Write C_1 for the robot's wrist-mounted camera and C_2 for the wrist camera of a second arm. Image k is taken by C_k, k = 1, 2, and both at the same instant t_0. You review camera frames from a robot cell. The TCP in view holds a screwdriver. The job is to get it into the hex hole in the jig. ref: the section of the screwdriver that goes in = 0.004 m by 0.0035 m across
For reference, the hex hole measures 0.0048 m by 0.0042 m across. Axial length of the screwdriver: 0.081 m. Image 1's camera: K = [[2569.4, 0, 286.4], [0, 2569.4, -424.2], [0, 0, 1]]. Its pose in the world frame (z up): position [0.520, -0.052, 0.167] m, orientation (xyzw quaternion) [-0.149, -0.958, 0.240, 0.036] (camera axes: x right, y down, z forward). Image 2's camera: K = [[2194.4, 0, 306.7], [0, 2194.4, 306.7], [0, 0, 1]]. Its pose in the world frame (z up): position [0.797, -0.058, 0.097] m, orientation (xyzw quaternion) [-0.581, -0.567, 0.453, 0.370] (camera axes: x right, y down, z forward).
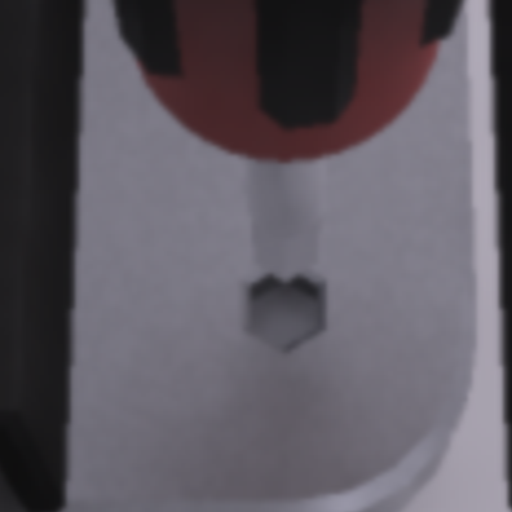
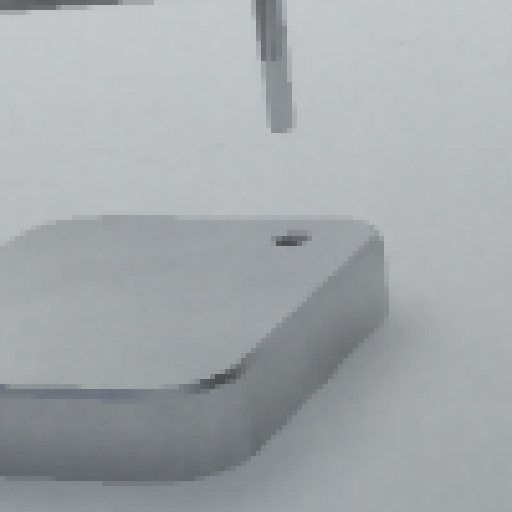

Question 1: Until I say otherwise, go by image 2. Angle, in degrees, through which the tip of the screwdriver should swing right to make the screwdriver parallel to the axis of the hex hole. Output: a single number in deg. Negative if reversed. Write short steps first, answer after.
Tip at [282, 130]
10 mm back along its center line: [274, 57]
If it were straight, that would be at [273, 57]
The difference has a component of 0.1 px right
At about 7.5 px/mm, that's 0.1 / 7.5 = 0.0 mm
Its tail end leans asin(0.0 / 10) = 0° that way
Answer: 0
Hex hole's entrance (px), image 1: [284, 304]
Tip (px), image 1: [285, 246]
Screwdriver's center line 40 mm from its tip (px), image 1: [285, 7]
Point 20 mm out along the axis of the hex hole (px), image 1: [282, 220]
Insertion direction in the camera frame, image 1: [0.00, 0.47, 0.88]
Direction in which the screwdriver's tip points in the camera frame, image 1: [0.00, 0.47, 0.88]
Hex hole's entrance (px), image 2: [292, 239]
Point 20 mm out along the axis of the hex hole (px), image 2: [276, 97]
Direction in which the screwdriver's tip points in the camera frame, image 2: [0.10, 0.94, 0.31]
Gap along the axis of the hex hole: 15.4 mm
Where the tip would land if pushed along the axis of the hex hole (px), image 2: [294, 239]
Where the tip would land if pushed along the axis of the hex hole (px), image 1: [286, 308]
